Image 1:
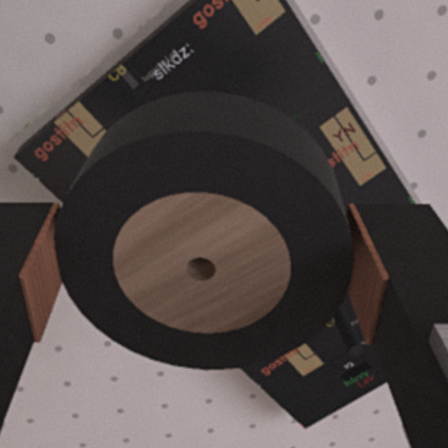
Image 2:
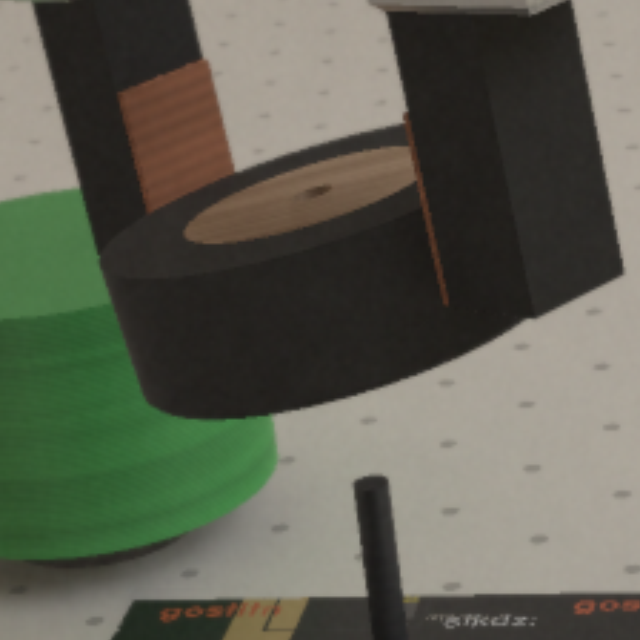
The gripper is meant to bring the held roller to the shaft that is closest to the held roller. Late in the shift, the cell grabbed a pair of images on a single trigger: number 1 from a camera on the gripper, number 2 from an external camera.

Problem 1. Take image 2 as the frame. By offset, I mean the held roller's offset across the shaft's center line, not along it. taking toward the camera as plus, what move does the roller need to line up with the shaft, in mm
+7.2 mm
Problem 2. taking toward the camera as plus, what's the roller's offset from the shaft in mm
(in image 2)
-7.2 mm
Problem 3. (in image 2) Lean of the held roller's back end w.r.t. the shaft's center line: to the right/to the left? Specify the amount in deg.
Left, 10°
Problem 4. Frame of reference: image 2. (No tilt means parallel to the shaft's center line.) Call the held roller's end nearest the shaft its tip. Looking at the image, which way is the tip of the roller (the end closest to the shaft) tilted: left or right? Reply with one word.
right
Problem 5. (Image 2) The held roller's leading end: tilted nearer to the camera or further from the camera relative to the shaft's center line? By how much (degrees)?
Nearer, 5°
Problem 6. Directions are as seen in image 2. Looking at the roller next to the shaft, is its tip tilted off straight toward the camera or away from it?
Its tip is tilted off toward the camera.
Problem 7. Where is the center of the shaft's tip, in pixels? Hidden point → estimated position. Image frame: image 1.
(226, 200)
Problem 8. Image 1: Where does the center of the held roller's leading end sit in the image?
(208, 215)
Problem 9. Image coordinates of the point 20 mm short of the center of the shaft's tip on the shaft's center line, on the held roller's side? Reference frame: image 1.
(241, 249)
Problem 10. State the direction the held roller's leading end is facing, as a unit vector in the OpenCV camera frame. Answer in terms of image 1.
[0.08, -0.57, 0.82]
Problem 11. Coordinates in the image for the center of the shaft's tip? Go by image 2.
(370, 482)
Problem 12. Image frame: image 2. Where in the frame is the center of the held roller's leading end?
(354, 333)
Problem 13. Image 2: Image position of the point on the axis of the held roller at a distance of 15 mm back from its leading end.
(314, 203)
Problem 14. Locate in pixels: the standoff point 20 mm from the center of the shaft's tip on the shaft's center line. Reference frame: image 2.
(349, 310)
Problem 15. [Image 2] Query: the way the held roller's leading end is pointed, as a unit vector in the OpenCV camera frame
[0.30, 0.90, 0.31]
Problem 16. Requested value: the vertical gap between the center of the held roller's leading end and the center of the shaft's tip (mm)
14.7 mm
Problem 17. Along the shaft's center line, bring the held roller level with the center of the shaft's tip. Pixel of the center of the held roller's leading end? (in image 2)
(369, 456)
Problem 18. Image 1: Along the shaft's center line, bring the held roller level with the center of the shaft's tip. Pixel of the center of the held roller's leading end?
(201, 182)
